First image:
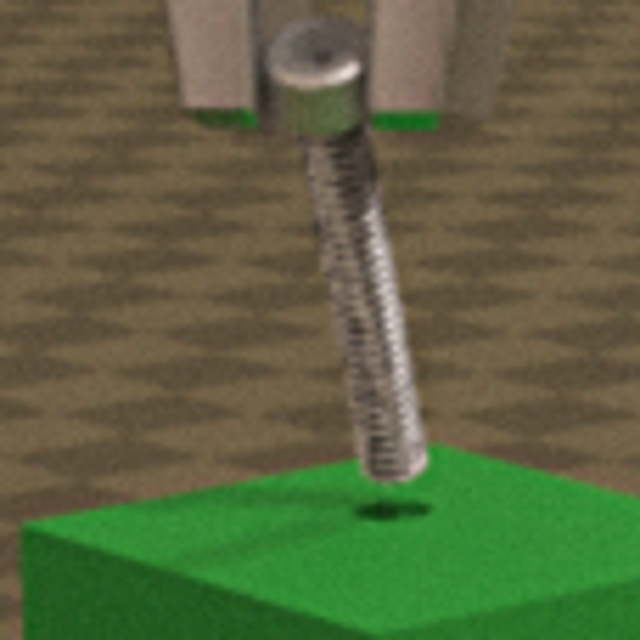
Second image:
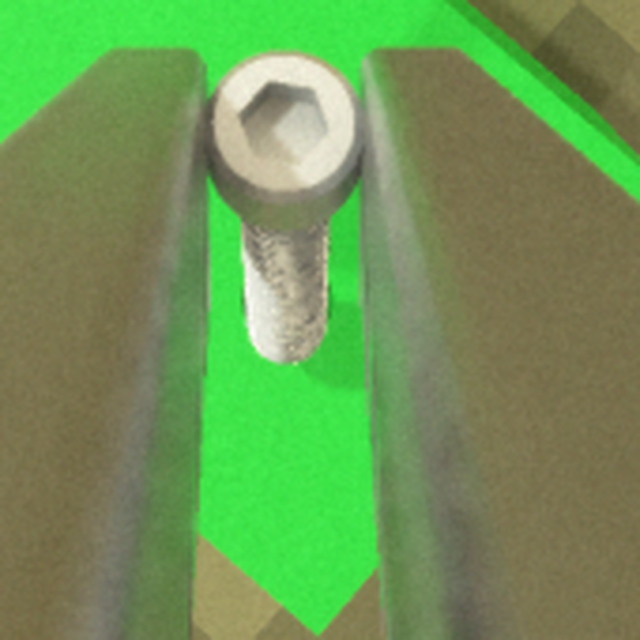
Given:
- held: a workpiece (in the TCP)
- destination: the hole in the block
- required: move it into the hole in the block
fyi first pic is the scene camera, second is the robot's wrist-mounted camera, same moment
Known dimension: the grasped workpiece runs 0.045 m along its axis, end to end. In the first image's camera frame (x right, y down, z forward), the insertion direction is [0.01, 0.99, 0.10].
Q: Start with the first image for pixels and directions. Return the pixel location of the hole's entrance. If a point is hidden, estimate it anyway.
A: [391, 510]
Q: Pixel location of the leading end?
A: [394, 464]
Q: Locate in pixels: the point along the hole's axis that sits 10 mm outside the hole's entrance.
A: [389, 395]
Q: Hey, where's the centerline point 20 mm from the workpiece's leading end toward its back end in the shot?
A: [361, 284]
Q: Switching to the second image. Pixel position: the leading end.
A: [286, 326]
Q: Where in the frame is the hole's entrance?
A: [287, 301]
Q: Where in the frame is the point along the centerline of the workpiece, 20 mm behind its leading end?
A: [285, 250]
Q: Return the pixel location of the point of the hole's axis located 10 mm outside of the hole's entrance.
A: [287, 335]
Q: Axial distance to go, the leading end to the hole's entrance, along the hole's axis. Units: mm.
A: 3.8 mm
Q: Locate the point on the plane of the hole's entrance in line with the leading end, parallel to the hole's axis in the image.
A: [286, 314]
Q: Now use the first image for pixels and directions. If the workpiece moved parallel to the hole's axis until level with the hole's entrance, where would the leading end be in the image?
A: [395, 507]
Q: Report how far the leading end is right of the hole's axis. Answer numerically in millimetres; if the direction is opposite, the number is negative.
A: 0.3
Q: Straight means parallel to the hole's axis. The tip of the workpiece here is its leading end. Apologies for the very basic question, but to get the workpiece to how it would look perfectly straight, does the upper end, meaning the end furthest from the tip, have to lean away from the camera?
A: Yes
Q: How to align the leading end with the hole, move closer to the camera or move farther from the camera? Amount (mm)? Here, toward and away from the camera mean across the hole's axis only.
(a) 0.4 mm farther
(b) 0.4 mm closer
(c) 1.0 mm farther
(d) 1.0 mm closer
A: d
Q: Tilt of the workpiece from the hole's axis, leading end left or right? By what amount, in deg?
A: 7° right
